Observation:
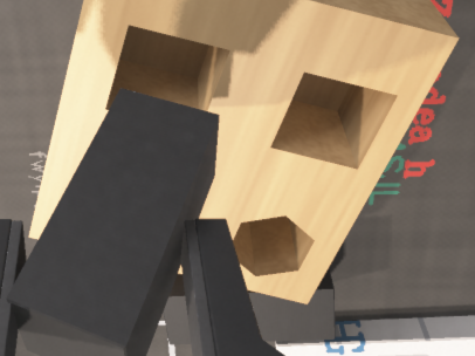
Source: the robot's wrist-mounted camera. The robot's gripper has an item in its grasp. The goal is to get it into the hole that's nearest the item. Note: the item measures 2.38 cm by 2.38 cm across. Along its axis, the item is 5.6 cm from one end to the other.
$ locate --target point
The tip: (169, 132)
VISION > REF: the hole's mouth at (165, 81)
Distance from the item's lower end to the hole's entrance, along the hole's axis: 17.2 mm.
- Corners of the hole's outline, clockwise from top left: (128, 24), (230, 50), (199, 132), (105, 109)
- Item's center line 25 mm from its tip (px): (130, 217)
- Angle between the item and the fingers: 28 degrees
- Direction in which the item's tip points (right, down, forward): [0.40, -0.69, 0.60]
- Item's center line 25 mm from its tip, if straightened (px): (167, 201)
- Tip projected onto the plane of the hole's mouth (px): (170, 94)

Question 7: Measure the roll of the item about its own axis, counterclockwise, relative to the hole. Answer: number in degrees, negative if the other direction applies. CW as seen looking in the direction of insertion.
13

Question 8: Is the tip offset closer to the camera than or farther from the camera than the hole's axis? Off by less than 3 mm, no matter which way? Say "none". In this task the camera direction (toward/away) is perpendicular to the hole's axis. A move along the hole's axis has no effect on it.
Farther

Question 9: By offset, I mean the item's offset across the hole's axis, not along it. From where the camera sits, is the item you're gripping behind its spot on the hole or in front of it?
Behind

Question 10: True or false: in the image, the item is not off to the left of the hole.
True

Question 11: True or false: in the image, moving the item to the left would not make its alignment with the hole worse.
True

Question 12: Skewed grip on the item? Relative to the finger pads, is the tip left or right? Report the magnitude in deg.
24 degrees right

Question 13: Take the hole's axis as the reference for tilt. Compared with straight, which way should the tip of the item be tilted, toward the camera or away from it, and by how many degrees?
Away from the camera, 17°

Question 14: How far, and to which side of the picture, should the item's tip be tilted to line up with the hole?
18° to the left

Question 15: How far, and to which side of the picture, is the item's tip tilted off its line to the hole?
18° to the right

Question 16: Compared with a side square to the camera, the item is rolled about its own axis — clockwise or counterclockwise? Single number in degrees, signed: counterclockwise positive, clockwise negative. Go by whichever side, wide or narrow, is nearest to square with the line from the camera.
15
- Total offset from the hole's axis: 4.3 mm
